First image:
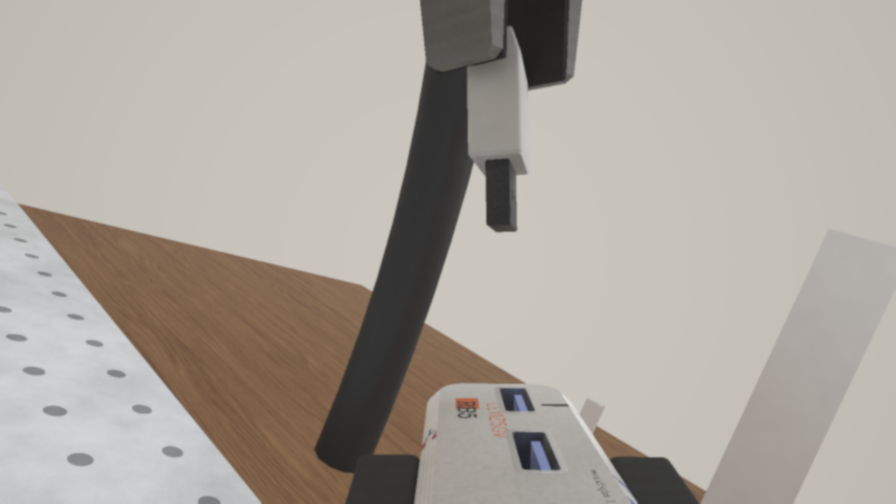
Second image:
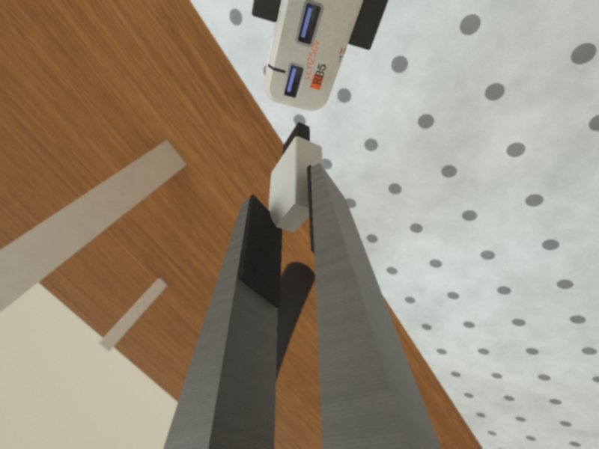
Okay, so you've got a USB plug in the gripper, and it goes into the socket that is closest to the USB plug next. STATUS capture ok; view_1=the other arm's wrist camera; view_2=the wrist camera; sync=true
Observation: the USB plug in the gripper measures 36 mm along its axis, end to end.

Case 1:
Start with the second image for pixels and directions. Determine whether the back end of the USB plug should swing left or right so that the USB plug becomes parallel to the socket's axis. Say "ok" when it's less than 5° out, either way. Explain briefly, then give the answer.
Tip at [296, 136]
30 mm back along its center line: [294, 202]
If it were straight, that would be at [296, 192]
The difference has a component of 2.1 px left
At about 3.43 px/mm, that's 2.1 / 3.43 = 0.6 mm
Its back end leans asin(0.6 / 30) = 1° that way, so its tip points right
So: ok
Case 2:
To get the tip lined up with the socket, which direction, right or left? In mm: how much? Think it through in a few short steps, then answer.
Tip at [296, 136], socket at [293, 81]
Gap along the axis ≈ 30.9 mm
Pushed straight in, it lands at [295, 96]
Its miss has a component of 1.7 px right
Scale that way ≈ 2.45 px/mm
Offset = 1.7 / 2.45 = 0.7 mm
So: left, 0.7 mm
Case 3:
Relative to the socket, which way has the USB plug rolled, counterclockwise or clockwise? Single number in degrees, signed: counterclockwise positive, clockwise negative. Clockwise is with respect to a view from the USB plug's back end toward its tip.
-13
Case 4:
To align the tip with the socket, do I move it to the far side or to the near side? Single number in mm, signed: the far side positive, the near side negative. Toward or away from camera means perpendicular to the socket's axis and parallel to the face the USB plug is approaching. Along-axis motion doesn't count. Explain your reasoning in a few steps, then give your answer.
The second image: tip at [296, 136], socket at [293, 81]
The first image: tip at [502, 228], socket at [516, 399]
Let g be the gap along the axis, d the offset away from the second image's camera, and s the offset to the right in the second image
s ≈ 0.7 mm
In the second image it looks 17.6 mm out along the axis: 0.39 g + 0.92 d - 0.01 s = 17.6
In the first image it looks 31.0 mm out along the axis: 0.95 g + 0.3 d - 0.12 s = 31.0
Solving: g = 30.8 mm, d = 6.1 mm
So: -6.1
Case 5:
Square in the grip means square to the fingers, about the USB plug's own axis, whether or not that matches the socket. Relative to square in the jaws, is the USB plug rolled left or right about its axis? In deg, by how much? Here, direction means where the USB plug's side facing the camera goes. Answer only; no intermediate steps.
left, 30°
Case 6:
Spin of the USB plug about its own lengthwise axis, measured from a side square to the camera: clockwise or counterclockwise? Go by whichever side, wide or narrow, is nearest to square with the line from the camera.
clockwise
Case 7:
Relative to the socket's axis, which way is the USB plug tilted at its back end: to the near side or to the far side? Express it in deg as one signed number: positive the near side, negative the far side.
-8
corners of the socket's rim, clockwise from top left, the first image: [499, 388], [525, 388], [535, 411], [505, 411]
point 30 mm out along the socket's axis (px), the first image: [518, 234]
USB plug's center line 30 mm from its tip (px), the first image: [499, 74]
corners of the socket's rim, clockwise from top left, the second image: [291, 64], [304, 68], [295, 98], [283, 95]
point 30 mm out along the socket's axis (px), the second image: [293, 118]
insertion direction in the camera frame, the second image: [0.00, -0.71, 0.71]
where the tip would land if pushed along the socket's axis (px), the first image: [500, 389]
